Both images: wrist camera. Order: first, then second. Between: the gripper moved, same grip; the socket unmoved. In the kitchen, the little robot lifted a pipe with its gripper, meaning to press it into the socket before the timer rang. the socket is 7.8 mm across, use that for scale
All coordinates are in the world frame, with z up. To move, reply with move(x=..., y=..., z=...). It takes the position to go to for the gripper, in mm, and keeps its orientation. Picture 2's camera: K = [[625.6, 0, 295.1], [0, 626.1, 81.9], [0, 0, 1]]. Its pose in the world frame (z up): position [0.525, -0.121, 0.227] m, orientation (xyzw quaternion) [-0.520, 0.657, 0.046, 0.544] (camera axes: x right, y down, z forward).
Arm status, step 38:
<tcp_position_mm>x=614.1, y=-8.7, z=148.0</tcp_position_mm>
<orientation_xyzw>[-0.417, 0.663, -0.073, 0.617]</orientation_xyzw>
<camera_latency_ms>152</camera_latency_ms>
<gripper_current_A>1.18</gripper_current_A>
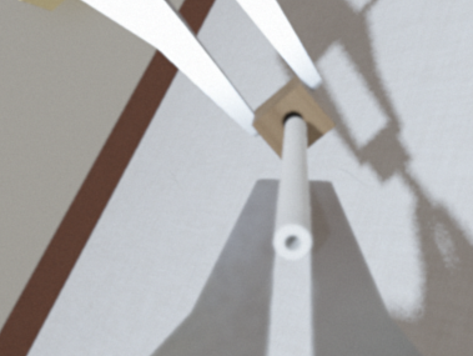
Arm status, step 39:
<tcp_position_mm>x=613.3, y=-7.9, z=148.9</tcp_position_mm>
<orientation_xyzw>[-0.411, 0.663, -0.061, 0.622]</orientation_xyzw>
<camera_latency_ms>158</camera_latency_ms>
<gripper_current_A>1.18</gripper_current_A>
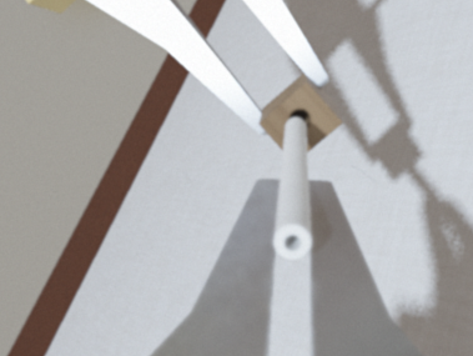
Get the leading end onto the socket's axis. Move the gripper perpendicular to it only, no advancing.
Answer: move(x=613.9, y=-9.3, z=148.1)

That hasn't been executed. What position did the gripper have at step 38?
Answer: x=614.1, y=-8.7, z=148.0

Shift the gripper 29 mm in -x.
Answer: move(x=584.3, y=-7.9, z=148.9)
